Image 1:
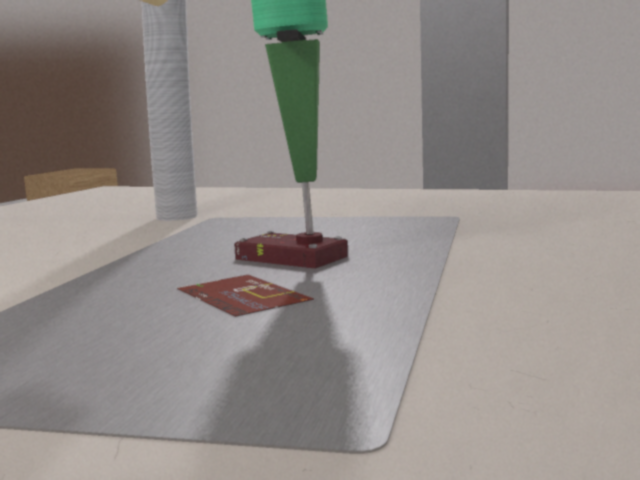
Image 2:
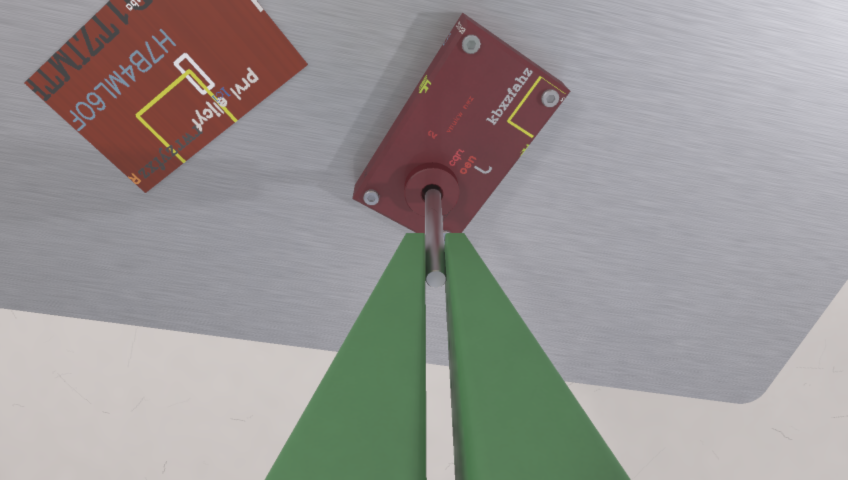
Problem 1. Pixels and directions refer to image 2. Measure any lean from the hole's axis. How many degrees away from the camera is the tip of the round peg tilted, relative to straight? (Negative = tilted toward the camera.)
3°

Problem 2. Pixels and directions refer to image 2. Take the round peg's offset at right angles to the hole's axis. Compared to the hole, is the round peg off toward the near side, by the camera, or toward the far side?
Toward the far side, 0.6 mm.
